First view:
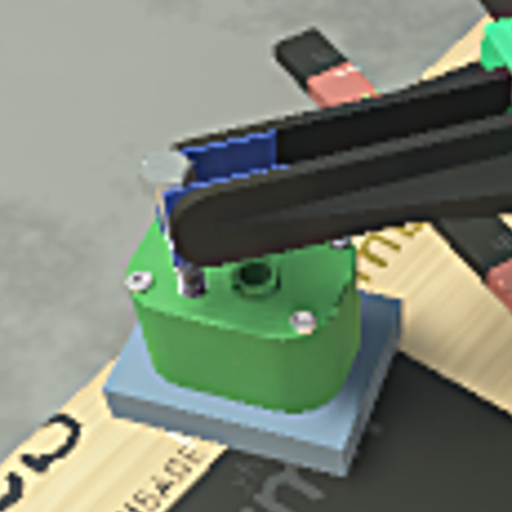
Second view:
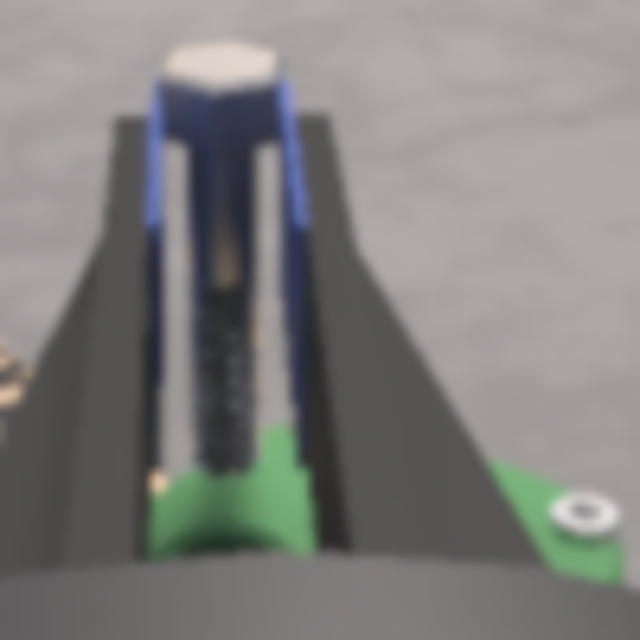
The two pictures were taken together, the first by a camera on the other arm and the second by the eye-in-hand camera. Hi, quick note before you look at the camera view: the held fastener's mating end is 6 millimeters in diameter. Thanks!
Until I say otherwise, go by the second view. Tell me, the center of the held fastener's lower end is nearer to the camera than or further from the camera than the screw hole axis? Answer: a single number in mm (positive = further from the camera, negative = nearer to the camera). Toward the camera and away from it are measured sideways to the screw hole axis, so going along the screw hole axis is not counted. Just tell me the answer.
13.8
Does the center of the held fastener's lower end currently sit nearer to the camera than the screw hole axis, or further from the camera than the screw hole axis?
further
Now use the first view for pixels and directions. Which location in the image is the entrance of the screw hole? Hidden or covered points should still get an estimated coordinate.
x=255, y=273
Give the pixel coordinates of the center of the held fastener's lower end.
x=194, y=289
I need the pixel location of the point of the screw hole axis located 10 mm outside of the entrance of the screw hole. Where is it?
x=249, y=240
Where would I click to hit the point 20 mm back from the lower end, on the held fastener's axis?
x=177, y=221
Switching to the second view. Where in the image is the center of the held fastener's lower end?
x=225, y=462
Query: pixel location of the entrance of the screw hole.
x=224, y=559
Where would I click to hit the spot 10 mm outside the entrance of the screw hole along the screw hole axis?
x=223, y=439
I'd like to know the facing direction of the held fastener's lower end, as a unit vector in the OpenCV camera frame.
[0.01, 0.96, 0.26]
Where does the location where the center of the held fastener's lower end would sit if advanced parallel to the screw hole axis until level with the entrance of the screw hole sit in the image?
x=225, y=464
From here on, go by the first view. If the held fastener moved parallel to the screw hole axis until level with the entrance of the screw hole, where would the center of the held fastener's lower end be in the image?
x=194, y=290
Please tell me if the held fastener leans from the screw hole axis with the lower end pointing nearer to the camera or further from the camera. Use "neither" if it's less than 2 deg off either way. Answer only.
neither
